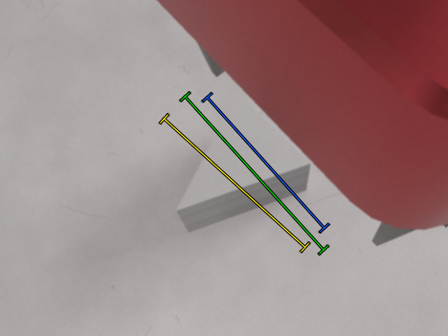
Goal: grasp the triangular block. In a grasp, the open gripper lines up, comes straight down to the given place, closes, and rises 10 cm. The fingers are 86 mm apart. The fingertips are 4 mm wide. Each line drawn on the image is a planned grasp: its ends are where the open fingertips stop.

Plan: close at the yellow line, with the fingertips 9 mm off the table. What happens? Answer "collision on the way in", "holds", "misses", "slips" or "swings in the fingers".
holds
